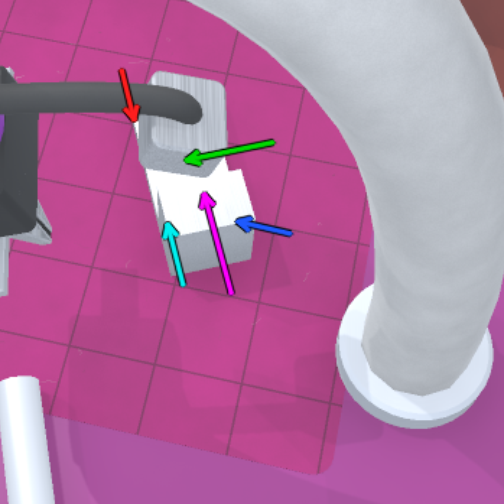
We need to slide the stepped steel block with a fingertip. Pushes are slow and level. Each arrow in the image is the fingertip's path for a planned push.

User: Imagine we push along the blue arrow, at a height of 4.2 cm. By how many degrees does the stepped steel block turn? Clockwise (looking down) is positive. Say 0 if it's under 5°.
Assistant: 9

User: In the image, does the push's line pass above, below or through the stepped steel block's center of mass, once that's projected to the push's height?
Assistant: Below it

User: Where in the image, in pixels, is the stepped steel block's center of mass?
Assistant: (197, 199)

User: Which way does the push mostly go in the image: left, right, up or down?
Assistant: left
